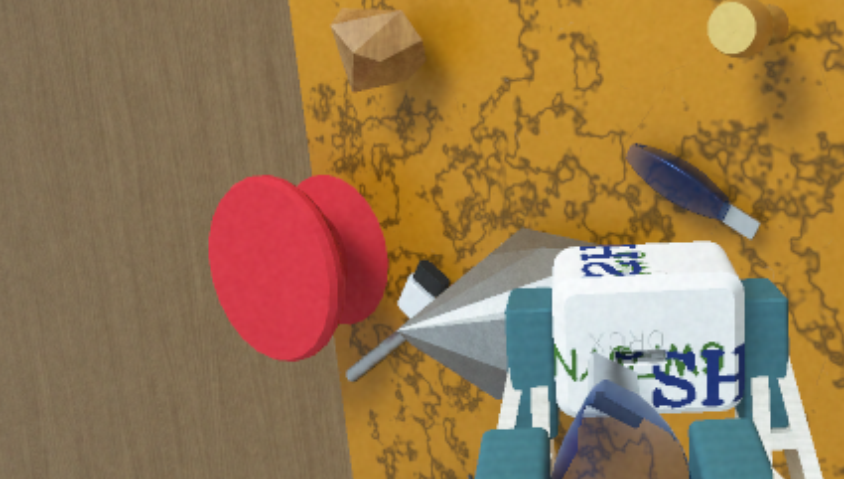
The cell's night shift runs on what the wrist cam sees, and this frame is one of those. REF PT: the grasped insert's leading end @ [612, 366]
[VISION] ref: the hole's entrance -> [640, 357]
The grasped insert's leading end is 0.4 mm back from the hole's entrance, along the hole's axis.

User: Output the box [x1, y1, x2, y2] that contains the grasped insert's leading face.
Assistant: [589, 351, 635, 381]
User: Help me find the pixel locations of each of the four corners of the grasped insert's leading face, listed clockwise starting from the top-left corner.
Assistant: [594, 351], [635, 371], [630, 381], [589, 361]
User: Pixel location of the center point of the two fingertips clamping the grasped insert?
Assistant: [620, 476]
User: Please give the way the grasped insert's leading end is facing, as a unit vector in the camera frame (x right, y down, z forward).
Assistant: [0.00, -0.14, 0.99]
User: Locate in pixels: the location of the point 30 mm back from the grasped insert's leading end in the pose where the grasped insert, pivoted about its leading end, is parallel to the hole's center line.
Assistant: [624, 471]
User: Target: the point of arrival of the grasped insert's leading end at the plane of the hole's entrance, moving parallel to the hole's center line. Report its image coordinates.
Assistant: [612, 365]
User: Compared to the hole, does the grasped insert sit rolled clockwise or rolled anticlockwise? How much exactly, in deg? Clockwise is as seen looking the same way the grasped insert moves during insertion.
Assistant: clockwise, 29 degrees
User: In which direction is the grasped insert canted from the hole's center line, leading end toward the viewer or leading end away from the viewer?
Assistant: away
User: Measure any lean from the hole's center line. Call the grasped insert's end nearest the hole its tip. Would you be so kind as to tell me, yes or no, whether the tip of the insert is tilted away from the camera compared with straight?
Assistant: Yes
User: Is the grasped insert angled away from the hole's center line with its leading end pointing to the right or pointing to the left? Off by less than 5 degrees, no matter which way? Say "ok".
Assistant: ok
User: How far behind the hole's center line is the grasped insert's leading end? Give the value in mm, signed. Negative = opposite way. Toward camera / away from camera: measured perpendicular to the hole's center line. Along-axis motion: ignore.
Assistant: 1
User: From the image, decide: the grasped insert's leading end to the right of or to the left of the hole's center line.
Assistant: left
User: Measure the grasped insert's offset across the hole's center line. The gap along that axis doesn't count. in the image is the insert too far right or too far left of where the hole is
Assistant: too far left
